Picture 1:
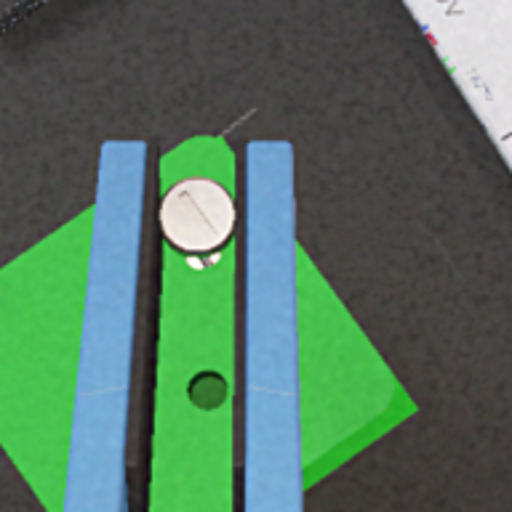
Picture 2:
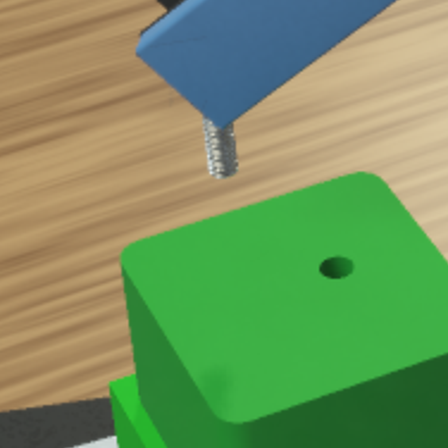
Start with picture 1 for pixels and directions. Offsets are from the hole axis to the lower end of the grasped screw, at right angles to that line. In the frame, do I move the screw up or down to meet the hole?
down

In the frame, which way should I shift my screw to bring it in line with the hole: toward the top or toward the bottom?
bottom

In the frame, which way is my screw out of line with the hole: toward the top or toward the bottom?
top
